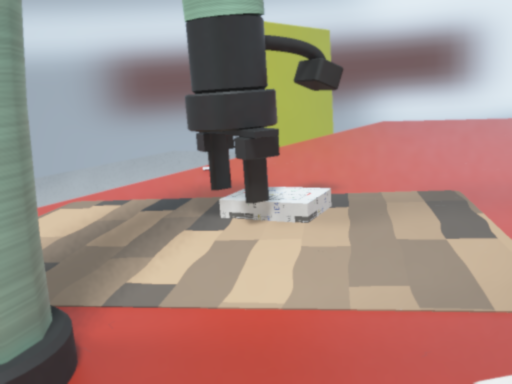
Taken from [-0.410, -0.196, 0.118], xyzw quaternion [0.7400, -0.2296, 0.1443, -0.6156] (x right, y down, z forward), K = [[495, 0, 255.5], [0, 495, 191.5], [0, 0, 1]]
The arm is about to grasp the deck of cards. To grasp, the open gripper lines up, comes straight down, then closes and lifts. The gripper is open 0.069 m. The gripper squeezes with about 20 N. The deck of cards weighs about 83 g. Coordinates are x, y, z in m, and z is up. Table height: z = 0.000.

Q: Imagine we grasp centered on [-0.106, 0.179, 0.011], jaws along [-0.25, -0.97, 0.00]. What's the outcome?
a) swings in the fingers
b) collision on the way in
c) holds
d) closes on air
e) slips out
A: e
